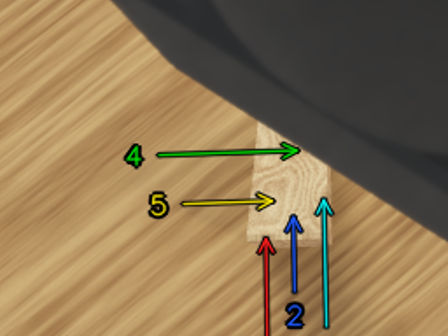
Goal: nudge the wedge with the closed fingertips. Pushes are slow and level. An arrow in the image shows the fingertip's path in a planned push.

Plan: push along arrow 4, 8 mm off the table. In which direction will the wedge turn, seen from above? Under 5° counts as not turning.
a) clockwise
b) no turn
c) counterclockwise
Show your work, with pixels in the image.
The push goes from (158, 155) to (296, 150).
In the image, it goes mostly right.
The center of mass is at (292, 198).
The push's line passes above the center of mass.
Pushing right, above the center of mass, turns it clockwise.
Answer: a
